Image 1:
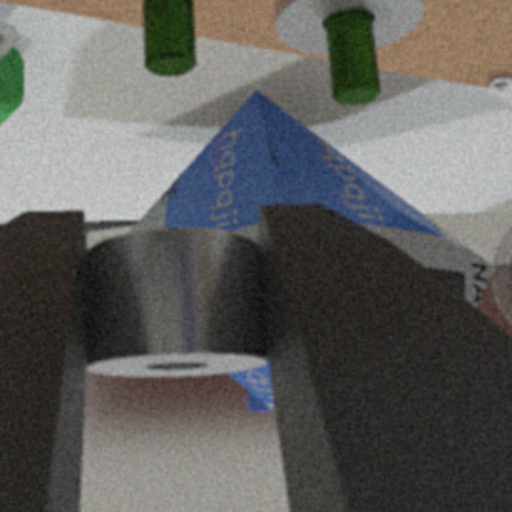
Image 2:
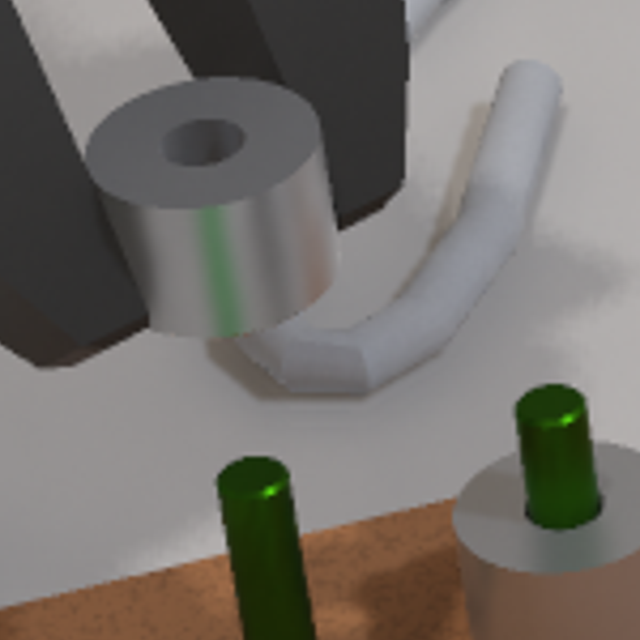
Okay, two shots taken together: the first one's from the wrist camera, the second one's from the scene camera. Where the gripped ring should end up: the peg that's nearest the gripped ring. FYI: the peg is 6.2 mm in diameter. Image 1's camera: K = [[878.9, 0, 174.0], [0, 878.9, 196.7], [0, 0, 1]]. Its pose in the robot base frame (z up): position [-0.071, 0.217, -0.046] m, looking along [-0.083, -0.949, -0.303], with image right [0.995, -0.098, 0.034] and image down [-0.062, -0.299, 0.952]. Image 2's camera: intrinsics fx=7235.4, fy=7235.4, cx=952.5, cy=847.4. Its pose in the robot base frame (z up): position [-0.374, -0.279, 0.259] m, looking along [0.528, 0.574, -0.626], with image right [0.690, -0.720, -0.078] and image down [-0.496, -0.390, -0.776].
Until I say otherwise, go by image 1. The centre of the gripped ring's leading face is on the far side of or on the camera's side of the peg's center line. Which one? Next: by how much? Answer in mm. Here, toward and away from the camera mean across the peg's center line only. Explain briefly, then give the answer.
Image 1: leading end at [173, 250], peg at [170, 67]
Image 2: leading end at [224, 273], peg at [251, 474]
Let g be the gap along the axis, d the offset away from image 1's camera, and s the offset to the right in image 1
s ≈ -0.5 mm
In image 1 it looks 20.1 mm out along the axis: 0.9 g + 0.44 d = 20.1
In image 2 it looks 16.5 mm out along the axis: 0.82 g - 0.49 d + 0.3 s = 16.5
Solving: g = 21.4 mm, d = 1.9 mm
Answer: Far side, 1.9 mm
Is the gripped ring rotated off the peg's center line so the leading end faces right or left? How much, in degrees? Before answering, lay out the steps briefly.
Leading end at [173, 250]
10 mm back along its center line: [176, 340]
If it were straight, that would be at [176, 340]
The difference has a component of 0.0 px left
At about 9.27 px/mm, that's 0.0 / 9.27 = 0.0 mm
Its tail end leans asin(0.0 / 10) = 0° that way
Answer: 0°
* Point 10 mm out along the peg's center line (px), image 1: [173, 147]
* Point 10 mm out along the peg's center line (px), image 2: [235, 376]
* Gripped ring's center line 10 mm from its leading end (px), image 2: [207, 171]
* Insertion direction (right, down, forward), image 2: [0.08, 0.78, 0.63]
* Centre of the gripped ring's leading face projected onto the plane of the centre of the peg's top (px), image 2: [261, 485]
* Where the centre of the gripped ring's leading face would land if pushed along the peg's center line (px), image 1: [166, 74]
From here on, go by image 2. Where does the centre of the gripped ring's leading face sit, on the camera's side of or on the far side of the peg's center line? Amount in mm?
Camera's side, 1.9 mm
